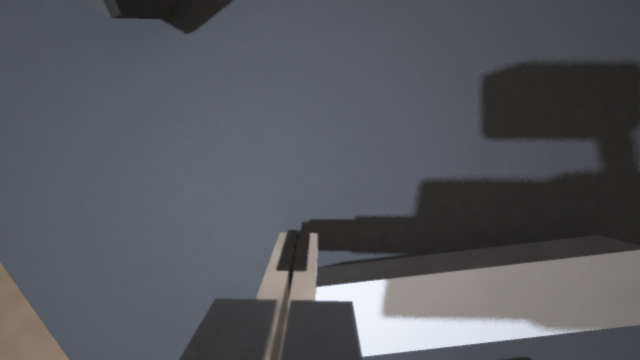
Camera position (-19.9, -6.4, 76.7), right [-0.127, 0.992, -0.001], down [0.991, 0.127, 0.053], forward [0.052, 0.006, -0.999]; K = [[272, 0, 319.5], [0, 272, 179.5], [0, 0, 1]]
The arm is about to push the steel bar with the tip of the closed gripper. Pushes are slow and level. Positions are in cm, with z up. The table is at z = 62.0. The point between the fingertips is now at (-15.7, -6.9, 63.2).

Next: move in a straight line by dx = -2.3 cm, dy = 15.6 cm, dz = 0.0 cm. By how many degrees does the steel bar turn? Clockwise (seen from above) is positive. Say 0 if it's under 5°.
0
